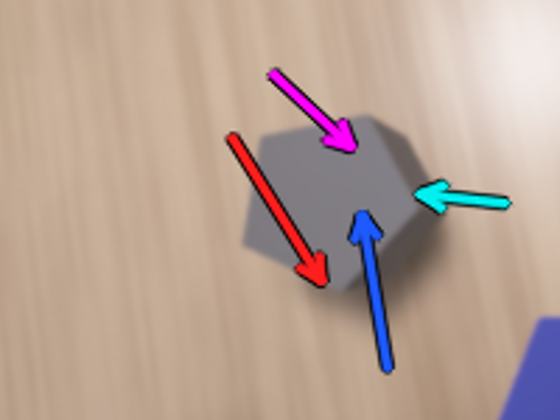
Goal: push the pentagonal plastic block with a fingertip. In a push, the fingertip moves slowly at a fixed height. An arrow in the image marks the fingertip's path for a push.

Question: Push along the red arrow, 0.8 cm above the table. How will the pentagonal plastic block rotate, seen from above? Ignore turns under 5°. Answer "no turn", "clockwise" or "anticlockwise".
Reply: anticlockwise
